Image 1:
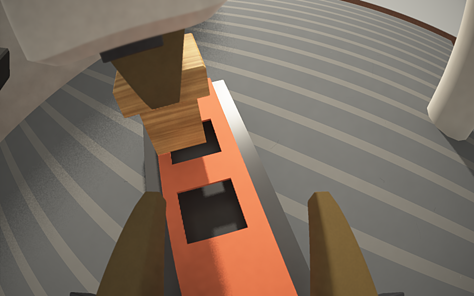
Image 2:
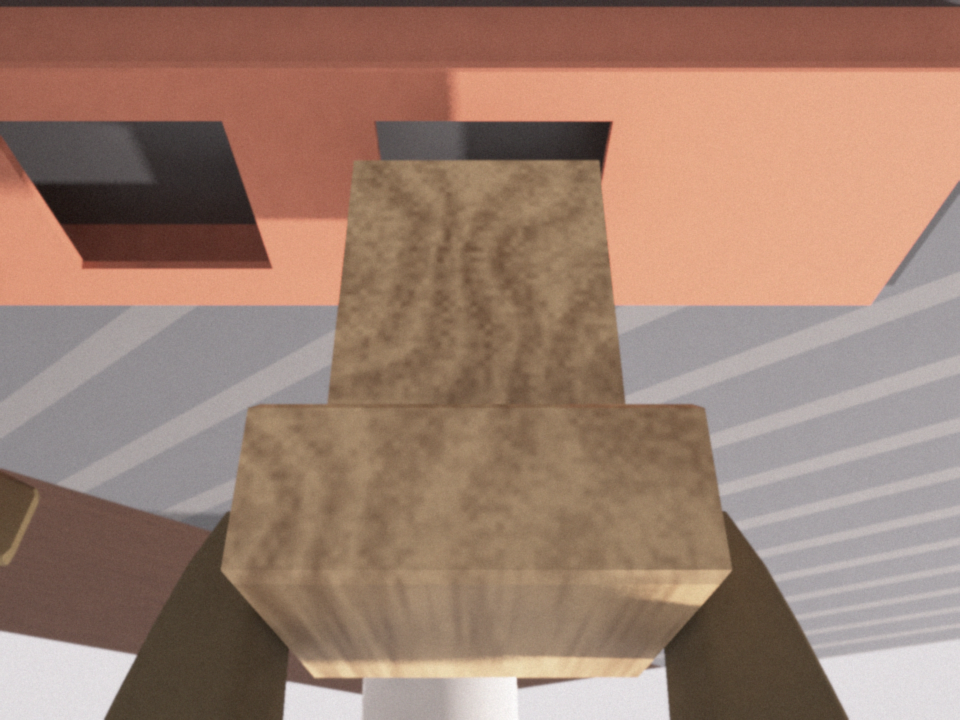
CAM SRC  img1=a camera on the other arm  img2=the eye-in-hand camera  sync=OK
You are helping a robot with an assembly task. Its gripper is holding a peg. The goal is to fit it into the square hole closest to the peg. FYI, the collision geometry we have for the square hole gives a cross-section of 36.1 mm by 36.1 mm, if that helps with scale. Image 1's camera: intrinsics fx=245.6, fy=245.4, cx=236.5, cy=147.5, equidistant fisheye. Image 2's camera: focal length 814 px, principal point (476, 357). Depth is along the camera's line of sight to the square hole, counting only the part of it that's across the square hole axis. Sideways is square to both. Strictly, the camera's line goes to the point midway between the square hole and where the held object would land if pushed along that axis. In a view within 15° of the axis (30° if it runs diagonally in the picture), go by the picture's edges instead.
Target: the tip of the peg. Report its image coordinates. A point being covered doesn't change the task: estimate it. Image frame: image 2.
(476, 235)
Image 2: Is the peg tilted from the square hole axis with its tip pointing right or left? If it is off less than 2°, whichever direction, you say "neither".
neither
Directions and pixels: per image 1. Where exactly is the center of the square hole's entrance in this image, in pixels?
(192, 139)
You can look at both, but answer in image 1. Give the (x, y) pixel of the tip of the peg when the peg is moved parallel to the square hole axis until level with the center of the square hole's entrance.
(183, 145)
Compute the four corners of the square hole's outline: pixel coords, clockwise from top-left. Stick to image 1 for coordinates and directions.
(166, 129), (210, 118), (221, 151), (171, 164)
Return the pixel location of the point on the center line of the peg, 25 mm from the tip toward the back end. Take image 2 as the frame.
(476, 377)
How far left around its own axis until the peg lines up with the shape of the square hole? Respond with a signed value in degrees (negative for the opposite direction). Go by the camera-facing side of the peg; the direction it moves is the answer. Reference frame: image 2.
0
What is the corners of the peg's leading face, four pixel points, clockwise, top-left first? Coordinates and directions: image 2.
(361, 160), (591, 160), (569, 296), (383, 296)
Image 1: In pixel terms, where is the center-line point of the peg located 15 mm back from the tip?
(173, 116)
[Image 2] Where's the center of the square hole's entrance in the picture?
(491, 203)
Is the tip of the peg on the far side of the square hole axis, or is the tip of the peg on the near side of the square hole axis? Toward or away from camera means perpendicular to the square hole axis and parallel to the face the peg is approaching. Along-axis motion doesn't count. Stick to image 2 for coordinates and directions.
Near side
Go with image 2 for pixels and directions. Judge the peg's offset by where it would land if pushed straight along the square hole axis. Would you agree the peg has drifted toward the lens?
Yes
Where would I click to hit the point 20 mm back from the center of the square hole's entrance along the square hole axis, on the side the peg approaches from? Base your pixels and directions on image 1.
(187, 120)
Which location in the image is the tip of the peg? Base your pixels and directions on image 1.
(178, 132)
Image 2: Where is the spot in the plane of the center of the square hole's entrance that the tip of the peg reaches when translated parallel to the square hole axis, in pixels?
(476, 170)
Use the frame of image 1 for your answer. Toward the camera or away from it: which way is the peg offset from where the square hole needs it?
Toward
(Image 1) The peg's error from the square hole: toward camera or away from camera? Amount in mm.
Toward camera, 2.1 mm.
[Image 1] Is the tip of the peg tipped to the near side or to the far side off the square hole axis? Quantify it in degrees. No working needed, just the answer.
0°
